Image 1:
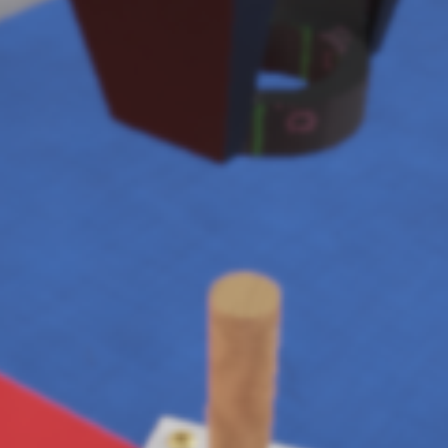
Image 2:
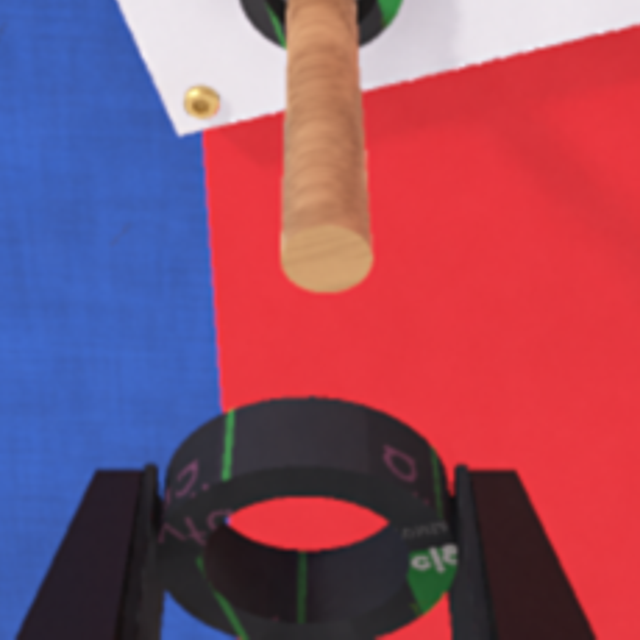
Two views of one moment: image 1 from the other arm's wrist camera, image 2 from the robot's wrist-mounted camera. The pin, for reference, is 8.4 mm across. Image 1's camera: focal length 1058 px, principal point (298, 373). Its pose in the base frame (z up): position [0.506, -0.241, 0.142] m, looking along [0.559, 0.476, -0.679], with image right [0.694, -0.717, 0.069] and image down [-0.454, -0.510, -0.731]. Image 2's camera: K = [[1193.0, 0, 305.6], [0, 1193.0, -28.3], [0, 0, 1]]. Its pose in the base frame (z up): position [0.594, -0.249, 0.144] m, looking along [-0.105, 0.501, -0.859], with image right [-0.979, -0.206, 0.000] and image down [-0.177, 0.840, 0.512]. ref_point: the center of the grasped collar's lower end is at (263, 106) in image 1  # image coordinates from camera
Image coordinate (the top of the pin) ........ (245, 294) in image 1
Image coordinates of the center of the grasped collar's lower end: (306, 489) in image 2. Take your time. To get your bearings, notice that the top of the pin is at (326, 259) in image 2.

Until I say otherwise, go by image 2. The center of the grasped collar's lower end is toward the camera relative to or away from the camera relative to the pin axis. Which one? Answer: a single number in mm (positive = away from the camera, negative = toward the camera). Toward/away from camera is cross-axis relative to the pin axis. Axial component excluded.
0.0
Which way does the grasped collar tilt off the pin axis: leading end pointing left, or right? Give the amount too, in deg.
Right, 1 deg
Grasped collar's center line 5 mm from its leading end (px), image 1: (265, 61)
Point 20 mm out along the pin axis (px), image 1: (252, 146)
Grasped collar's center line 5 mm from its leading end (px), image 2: (305, 551)
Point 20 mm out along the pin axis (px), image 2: (330, 444)
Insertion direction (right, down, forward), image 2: [0.00, -0.51, 0.86]
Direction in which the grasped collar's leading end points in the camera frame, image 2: [0.01, -0.51, 0.86]
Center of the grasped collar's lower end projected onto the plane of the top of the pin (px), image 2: (306, 260)
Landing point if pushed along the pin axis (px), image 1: (254, 286)
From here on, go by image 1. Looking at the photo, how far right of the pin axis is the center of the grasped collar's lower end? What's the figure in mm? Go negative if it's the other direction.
1.0
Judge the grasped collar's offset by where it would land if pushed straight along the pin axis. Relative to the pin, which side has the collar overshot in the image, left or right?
Right
